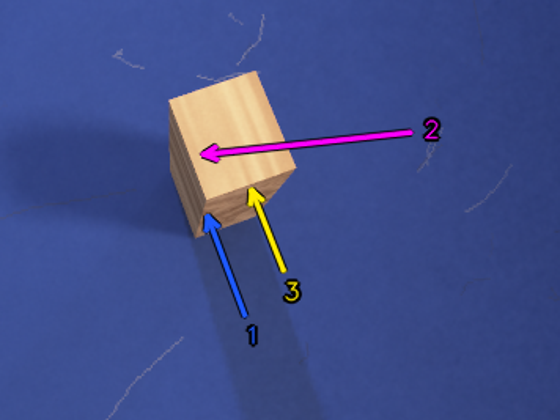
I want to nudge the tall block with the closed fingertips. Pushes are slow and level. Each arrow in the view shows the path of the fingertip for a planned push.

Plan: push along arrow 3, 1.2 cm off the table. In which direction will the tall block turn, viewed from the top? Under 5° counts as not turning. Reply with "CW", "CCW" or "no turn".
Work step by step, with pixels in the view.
The push goes from [283, 270] to [251, 190].
In the view, it goes mostly up.
The center of mass is at [220, 168]. Projected to the push's height, it's at [214, 186].
The push's line passes right of the center of mass.
Pushing up, right of the center of mass, turns it counterclockwise.
Answer: CCW
